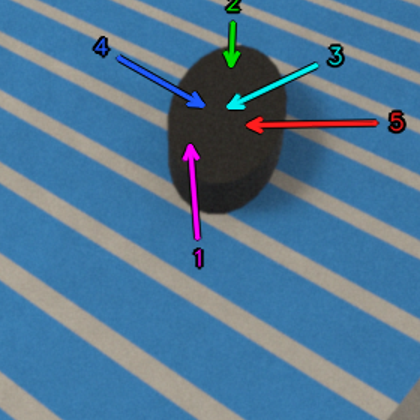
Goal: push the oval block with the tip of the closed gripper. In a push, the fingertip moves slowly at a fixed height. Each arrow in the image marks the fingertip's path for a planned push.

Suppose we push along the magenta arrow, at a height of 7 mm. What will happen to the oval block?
It slides, and turns clockwise by about 25° (seen from above).

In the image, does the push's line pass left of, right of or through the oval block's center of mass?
Left of it

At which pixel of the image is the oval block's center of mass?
(227, 122)

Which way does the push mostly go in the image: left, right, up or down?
up

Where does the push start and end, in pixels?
From (197, 238) to (190, 146)
